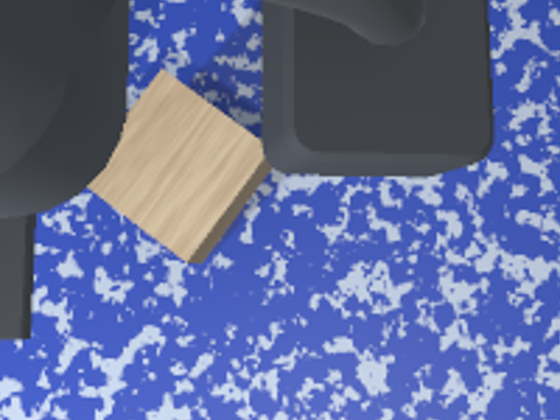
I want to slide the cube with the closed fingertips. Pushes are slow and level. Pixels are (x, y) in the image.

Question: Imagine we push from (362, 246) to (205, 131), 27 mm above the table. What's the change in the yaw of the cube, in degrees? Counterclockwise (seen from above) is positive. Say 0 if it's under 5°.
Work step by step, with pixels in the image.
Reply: In the image, it goes mostly left.
The center of mass is at (182, 170).
The push's line passes above the center of mass.
Pushing left, above the center of mass, turns it counterclockwise.
Answer: 44
